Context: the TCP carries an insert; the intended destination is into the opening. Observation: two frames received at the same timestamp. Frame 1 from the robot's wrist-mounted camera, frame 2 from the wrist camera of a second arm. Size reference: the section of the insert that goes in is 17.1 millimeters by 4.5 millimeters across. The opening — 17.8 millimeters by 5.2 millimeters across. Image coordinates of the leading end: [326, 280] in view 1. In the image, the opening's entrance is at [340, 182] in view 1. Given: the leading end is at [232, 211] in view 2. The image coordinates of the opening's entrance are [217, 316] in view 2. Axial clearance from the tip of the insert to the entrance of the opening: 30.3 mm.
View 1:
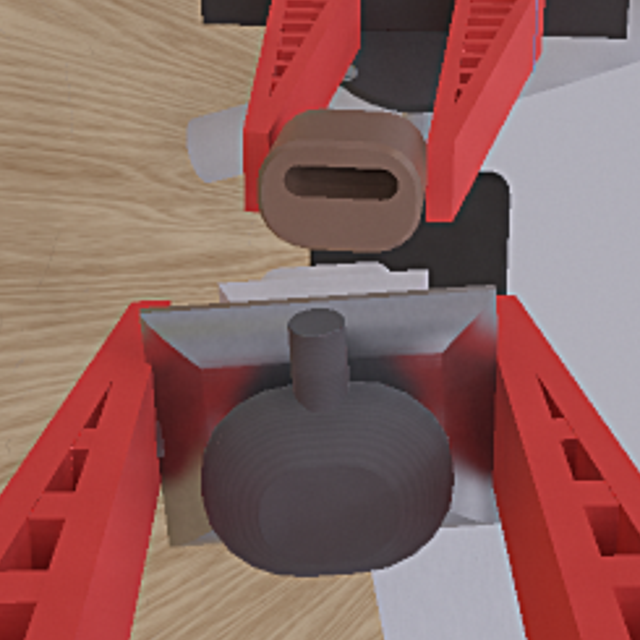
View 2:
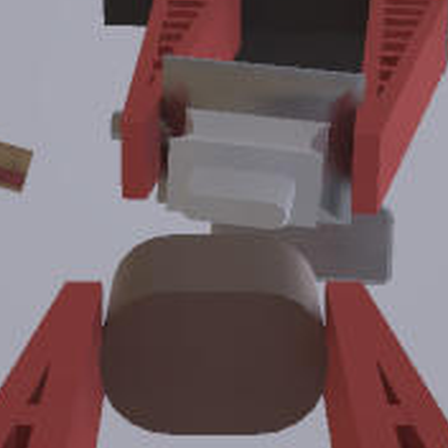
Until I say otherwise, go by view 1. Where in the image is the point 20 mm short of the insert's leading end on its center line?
[326, 360]

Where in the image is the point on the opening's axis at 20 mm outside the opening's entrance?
[320, 236]

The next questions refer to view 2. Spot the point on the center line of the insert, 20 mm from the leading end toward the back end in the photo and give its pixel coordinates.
[249, 164]

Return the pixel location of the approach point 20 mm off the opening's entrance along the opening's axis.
[217, 249]

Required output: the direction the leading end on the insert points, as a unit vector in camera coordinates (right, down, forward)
[-0.16, 0.30, -0.94]

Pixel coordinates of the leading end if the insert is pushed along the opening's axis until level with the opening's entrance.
[235, 306]

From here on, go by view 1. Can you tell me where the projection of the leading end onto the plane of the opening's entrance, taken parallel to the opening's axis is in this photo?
[355, 192]

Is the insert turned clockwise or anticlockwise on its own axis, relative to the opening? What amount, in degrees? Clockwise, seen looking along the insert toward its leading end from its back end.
3 deg anticlockwise

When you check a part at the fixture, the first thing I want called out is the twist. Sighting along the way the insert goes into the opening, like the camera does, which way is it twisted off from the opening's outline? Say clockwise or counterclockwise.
counterclockwise

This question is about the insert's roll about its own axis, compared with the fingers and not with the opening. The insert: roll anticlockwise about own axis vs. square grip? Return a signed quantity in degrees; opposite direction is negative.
+3

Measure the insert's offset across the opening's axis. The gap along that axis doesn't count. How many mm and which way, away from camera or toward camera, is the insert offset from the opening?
0.6 mm away from the camera.

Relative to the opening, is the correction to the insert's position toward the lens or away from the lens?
Toward the lens

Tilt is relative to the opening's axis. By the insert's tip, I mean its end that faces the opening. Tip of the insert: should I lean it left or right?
Right.

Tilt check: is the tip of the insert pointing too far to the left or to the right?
left

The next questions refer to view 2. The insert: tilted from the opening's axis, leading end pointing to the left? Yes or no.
Yes

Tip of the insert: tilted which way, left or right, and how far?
9° to the left
